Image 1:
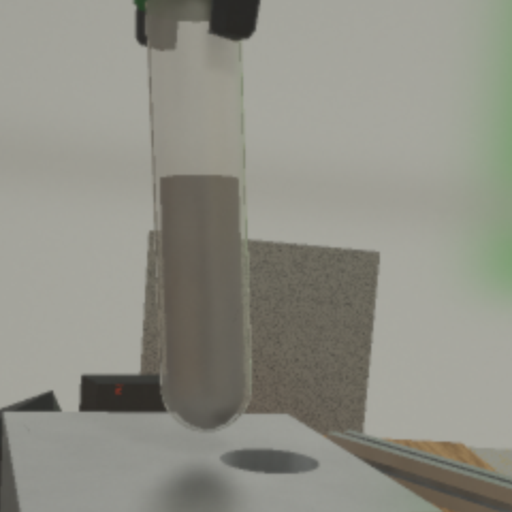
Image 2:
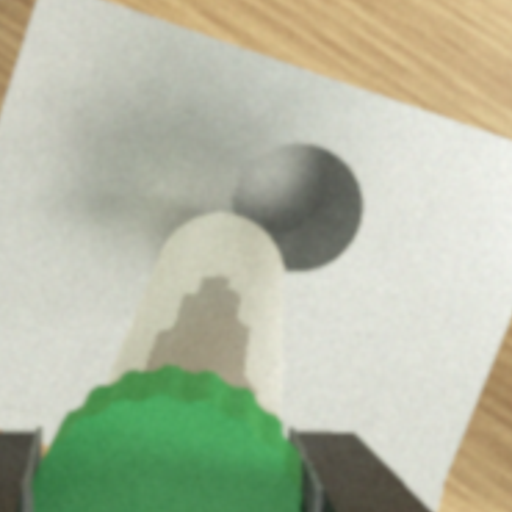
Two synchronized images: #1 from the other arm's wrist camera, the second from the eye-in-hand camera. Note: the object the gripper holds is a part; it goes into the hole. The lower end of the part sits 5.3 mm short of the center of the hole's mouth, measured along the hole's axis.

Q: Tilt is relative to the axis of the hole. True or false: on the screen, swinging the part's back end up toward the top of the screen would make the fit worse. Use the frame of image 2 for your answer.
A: False
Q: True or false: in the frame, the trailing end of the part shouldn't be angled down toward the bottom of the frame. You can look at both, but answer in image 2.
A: True
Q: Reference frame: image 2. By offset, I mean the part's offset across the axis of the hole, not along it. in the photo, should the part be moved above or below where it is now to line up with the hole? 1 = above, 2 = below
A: 1
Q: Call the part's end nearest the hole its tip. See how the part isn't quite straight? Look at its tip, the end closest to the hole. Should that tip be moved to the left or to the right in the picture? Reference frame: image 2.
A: Left
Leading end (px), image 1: [208, 430]
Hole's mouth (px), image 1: [270, 460]
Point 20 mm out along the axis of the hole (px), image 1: [276, 383]
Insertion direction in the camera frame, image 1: [-0.09, 0.99, 0.12]
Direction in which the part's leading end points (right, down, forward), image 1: [0.02, 1.00, 0.09]
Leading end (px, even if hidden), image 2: [223, 262]
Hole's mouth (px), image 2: [297, 208]
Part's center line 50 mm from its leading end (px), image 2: [206, 339]
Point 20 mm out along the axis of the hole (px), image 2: [309, 223]
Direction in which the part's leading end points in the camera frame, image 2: [0.13, -0.23, 0.96]
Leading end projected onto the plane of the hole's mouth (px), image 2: [221, 257]
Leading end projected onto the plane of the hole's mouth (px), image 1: [206, 451]
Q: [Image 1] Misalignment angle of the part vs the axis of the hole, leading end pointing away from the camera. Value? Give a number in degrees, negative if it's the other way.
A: -2
